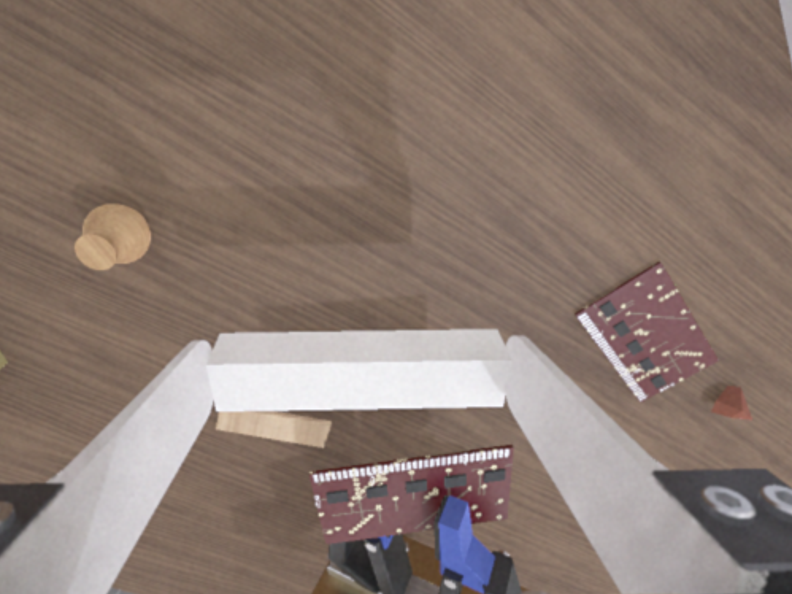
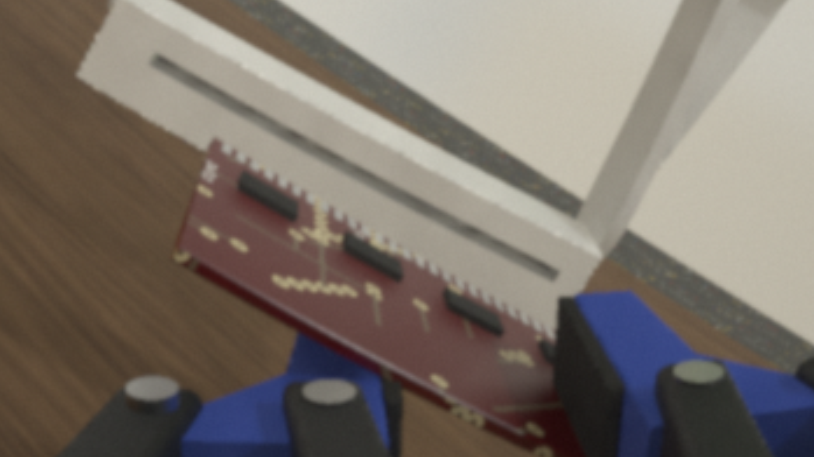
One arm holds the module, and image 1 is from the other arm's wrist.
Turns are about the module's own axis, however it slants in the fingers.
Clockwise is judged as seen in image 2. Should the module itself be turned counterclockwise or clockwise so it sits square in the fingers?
Counterclockwise

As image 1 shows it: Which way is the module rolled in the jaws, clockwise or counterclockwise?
Counterclockwise

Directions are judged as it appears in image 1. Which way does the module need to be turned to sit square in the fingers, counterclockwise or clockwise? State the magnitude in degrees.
32.0° clockwise

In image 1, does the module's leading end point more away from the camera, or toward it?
Toward
